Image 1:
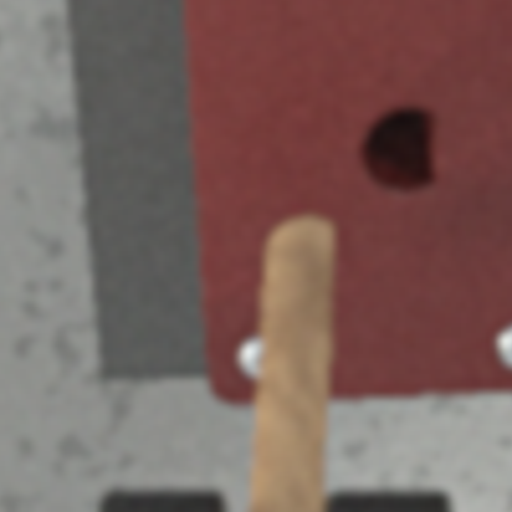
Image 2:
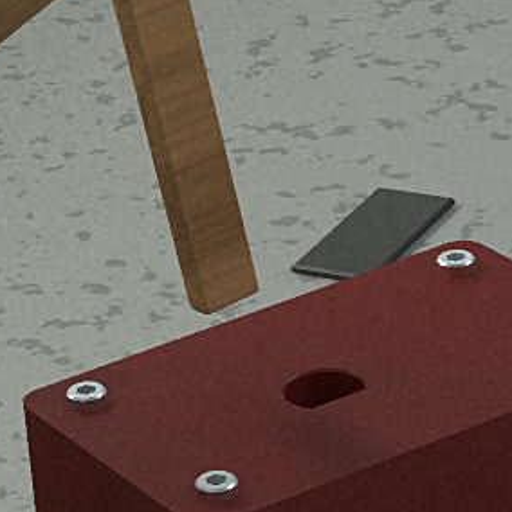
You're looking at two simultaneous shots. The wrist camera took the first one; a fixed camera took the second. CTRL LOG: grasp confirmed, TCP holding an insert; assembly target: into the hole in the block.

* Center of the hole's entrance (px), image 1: (408, 151)
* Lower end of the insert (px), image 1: (308, 251)
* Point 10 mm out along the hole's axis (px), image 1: (416, 200)
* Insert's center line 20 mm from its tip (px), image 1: (302, 391)
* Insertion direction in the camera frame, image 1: [0.00, -0.58, 0.82]
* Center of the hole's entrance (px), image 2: (324, 388)
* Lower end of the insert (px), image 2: (224, 298)
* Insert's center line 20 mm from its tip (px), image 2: (180, 121)
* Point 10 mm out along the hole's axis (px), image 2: (318, 299)
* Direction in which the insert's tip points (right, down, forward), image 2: [0.23, 0.87, 0.44]
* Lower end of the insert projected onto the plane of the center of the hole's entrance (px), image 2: (230, 371)
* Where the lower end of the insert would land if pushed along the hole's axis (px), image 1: (305, 210)
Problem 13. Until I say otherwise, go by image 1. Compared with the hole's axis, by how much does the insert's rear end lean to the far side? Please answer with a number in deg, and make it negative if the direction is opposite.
7.0
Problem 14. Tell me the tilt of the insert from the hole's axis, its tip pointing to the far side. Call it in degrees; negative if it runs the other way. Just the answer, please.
-7.0
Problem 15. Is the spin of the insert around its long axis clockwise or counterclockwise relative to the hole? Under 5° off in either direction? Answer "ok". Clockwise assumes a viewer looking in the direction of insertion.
ok
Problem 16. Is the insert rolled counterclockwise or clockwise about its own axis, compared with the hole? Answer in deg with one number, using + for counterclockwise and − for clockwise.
-3.0
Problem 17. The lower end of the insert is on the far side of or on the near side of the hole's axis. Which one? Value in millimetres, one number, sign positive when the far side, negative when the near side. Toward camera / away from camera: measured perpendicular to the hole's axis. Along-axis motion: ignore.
4
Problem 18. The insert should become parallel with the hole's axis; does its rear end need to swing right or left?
Right
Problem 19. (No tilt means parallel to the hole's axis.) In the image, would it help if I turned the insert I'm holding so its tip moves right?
No
